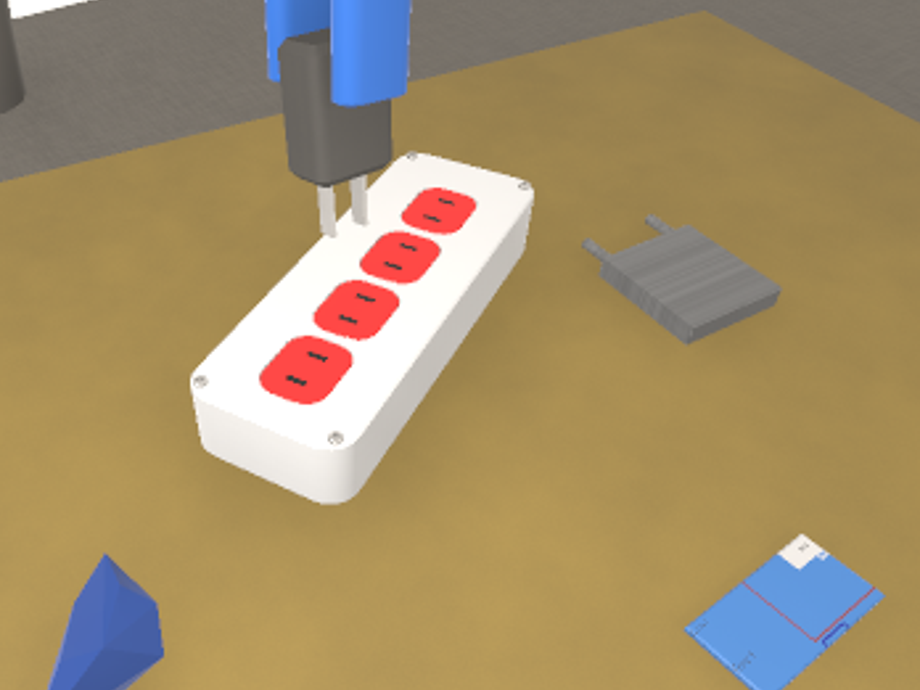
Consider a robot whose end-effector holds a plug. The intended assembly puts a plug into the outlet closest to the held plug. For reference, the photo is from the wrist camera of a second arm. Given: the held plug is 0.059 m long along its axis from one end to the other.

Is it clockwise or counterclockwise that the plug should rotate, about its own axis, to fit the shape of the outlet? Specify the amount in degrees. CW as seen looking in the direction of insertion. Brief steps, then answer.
Across its tip, its midline runs from [327, 236] to [362, 223]
Matched to the outlet, that would run from [333, 238] to [355, 221]
So it's rolled about 23° clockwise
Final answer: 23 degrees counterclockwise

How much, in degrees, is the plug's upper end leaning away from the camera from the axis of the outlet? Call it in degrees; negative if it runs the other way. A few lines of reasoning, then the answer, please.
Tip at [344, 229]
30 mm back along its center line: [338, 136]
If it were straight, that would be at [344, 144]
The difference has a component of 10.7 px away from the camera
At about 1.73 px/mm, that's 10.7 / 1.73 = 6.2 mm
Its upper end leans asin(6.2 / 30) = 12° that way, so its tip points toward the camera
Final answer: 12

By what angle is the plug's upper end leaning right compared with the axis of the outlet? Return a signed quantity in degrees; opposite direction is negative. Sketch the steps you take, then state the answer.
Tip at [344, 229]
30 mm back along its center line: [338, 136]
If it were straight, that would be at [344, 144]
The difference has a component of 5.9 px left
At about 3.36 px/mm, that's 5.9 / 3.36 = 1.8 mm
Its upper end leans asin(1.8 / 30) = 3° that way, so its tip points right
Final answer: -3

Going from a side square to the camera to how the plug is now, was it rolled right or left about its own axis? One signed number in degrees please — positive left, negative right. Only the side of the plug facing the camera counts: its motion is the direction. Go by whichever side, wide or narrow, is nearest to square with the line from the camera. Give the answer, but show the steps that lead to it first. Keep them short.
Across its tip, its midline runs from [327, 236] to [362, 223]
Square to the camera, that would run from [322, 231] to [367, 228]
So it's rolled about 36° right
Final answer: -36

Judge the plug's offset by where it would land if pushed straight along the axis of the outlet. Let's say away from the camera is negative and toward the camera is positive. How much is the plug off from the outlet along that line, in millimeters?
-3.9 mm

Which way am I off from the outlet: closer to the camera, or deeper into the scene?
Deeper into the scene.

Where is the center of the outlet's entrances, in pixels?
[356, 308]

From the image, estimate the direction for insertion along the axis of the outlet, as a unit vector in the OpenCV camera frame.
[0.03, 0.68, 0.73]

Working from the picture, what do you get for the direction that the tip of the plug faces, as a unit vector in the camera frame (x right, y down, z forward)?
[0.08, 0.82, 0.57]

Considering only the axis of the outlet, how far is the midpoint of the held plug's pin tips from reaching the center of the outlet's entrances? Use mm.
29.6 mm

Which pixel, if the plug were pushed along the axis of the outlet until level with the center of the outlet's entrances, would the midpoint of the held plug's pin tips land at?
[345, 301]
